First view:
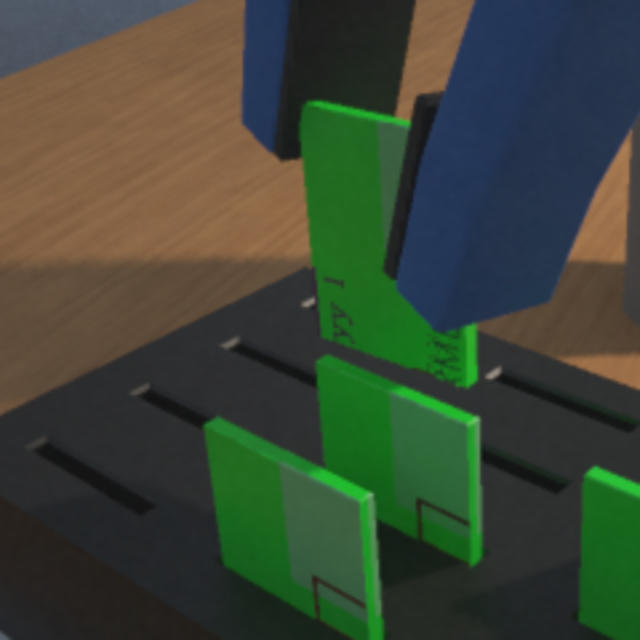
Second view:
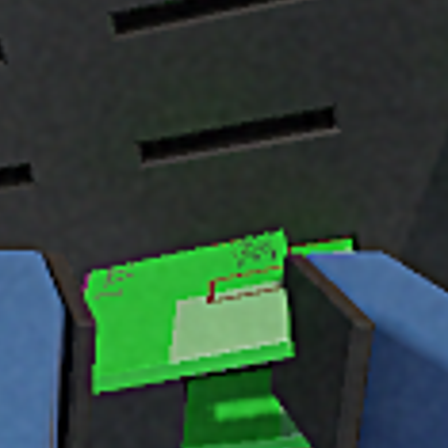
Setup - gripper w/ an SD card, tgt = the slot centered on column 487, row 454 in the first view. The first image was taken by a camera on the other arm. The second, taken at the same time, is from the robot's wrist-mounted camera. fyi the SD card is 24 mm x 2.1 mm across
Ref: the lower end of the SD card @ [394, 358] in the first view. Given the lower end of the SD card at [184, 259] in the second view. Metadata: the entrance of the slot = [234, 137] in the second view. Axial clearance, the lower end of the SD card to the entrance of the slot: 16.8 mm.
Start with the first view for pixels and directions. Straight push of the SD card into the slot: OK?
Not yet. Turn the SD card 4° clockwise, as seen from its tail end. Move the SD card 11.8 mm right and 2.3 mm away from the camera. Then guide it straight in.
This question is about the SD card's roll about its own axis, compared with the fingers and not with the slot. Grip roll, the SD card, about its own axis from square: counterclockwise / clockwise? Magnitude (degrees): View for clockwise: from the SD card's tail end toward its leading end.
Counterclockwise, 20°
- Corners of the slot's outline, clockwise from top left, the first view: [413, 428], [425, 420], [567, 481], [556, 491]
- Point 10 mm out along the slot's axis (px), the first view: [486, 391]
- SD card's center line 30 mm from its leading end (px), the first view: [382, 134]
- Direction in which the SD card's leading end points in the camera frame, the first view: [0.01, 0.89, 0.45]
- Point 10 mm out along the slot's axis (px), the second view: [233, 160]
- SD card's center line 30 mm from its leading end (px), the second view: [170, 362]
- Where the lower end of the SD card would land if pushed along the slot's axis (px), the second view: [189, 214]
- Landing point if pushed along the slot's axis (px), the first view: [400, 467]
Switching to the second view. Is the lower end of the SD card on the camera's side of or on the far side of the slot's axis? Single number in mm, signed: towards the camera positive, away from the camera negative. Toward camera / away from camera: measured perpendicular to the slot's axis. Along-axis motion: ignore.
-11.0
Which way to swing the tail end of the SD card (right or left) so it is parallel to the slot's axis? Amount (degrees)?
0°
